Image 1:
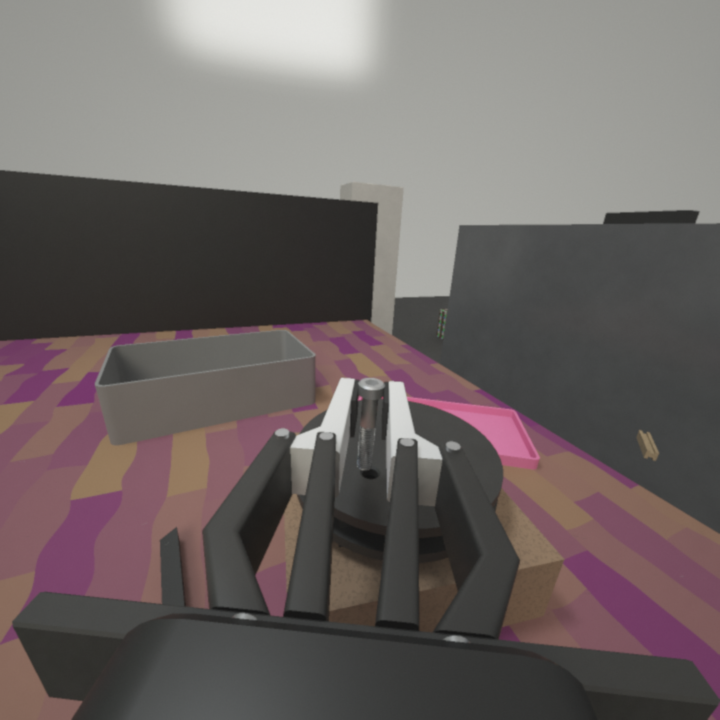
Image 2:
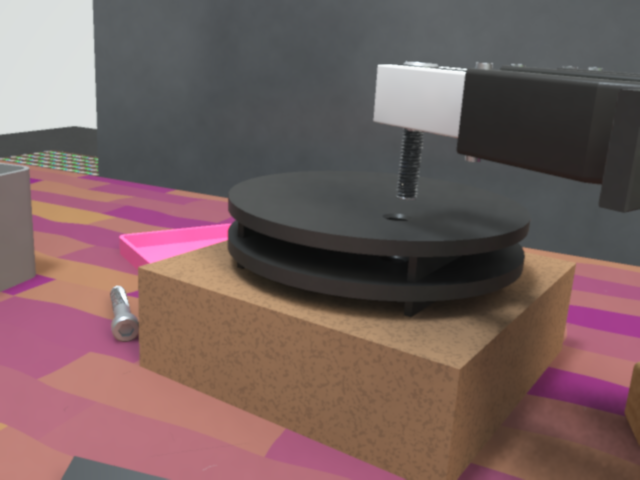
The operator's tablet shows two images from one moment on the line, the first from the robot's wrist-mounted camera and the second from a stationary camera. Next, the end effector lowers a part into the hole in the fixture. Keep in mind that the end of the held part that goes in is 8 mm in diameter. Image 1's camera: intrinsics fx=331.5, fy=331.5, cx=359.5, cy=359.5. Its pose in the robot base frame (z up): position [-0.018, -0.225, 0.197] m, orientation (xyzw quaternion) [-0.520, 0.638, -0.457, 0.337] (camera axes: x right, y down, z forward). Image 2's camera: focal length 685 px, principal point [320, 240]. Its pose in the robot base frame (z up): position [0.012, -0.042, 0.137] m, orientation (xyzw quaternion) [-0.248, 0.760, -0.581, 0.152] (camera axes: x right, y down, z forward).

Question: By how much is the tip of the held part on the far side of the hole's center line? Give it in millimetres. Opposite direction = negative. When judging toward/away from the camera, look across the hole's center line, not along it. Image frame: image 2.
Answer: -7.2
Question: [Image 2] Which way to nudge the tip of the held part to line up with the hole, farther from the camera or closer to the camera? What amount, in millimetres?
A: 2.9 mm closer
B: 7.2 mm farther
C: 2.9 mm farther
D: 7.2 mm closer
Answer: B
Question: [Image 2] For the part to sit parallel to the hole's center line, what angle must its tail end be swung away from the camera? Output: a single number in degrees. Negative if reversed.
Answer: -1.1
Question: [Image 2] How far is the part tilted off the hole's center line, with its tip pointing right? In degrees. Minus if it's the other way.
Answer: -1.1
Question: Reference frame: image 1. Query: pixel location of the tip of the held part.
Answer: [364, 465]
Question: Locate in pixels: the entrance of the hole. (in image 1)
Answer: [370, 472]
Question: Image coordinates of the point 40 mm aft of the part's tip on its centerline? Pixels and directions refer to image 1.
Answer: [370, 397]
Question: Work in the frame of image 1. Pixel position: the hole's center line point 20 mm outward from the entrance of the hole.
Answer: [372, 441]
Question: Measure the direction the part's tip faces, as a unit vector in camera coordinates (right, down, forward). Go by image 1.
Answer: [-0.07, 0.93, 0.36]
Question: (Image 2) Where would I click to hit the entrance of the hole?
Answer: [397, 217]
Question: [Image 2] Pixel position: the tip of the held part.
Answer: [406, 197]
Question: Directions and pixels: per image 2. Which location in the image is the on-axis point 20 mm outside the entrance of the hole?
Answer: [401, 165]
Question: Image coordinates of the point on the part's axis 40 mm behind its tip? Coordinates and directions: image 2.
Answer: [418, 86]
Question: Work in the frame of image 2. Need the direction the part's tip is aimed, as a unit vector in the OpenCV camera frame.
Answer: [-0.08, 0.96, 0.26]
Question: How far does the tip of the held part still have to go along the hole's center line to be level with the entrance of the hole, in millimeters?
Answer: 9.4 mm
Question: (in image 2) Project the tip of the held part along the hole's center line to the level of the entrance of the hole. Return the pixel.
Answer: [403, 222]
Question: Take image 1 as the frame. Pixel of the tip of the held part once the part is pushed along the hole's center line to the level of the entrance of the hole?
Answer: [363, 480]
